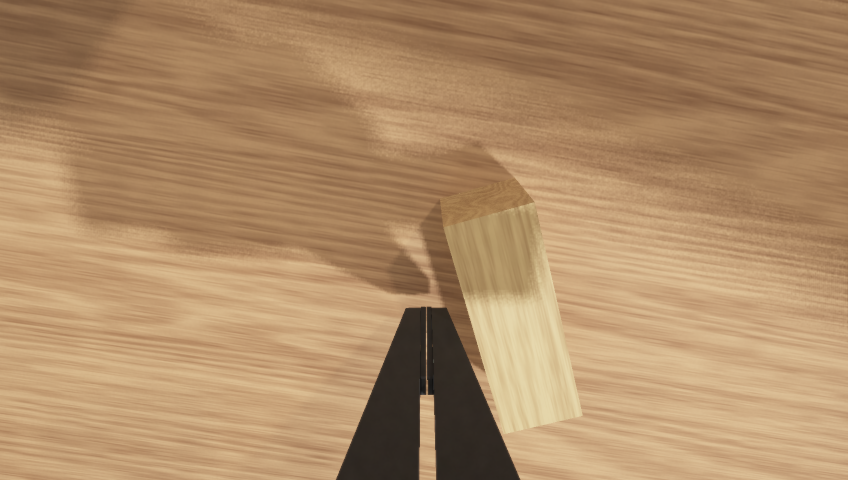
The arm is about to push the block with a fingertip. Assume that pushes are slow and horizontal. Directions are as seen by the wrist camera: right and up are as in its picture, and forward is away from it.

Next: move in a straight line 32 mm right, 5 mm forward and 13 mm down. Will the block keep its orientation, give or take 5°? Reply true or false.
false
